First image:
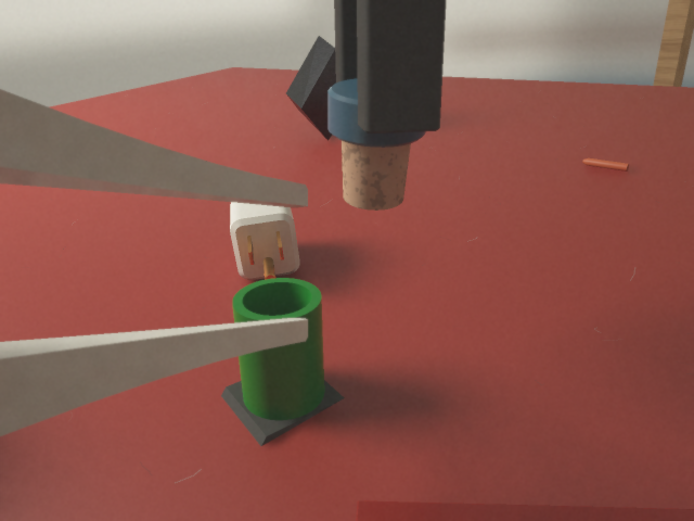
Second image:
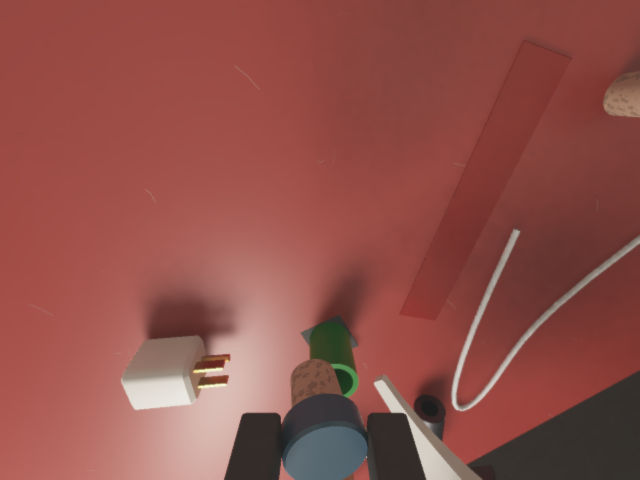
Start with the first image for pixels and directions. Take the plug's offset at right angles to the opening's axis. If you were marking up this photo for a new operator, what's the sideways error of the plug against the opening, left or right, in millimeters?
Right, 30.3 mm

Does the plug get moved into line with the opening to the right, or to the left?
left

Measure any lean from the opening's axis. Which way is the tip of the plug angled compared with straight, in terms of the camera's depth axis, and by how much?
Away from the camera, 7°

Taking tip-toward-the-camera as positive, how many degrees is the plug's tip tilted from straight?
-7 degrees

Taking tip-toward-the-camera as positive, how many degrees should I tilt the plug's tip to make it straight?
7 degrees

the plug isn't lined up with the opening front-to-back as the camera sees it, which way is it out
back, away from the camera

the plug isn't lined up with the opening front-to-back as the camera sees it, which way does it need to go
forward, toward the camera
